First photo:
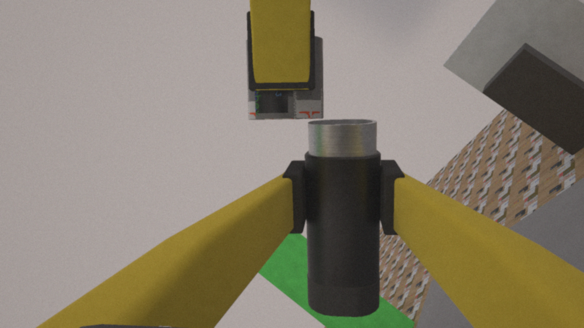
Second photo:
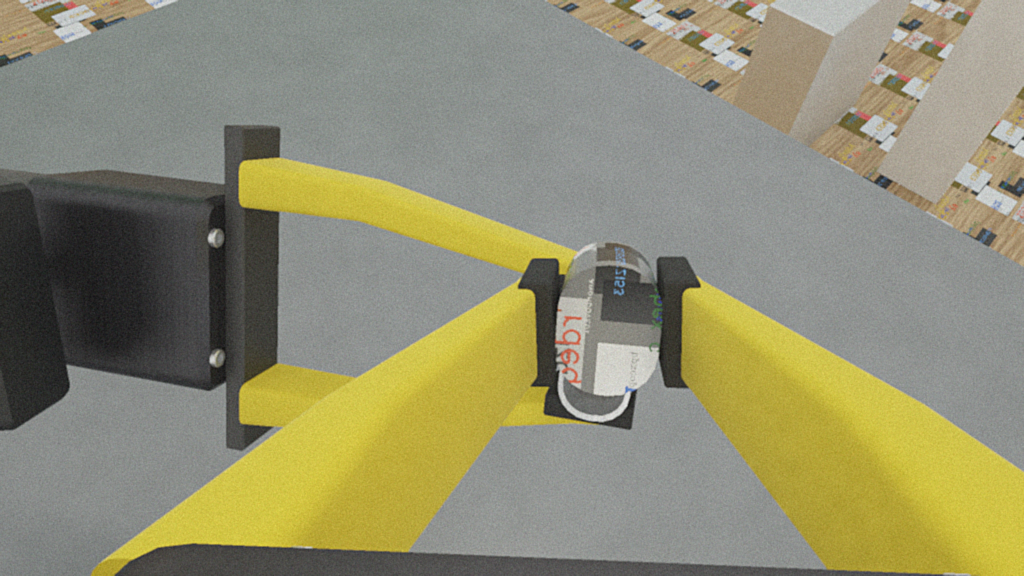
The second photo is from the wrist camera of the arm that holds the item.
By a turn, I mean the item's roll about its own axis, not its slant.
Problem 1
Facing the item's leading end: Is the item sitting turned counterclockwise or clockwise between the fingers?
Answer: counterclockwise
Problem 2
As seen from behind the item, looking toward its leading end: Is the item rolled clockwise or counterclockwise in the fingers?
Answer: clockwise
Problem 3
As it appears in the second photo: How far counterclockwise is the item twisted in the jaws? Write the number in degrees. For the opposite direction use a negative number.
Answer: -5
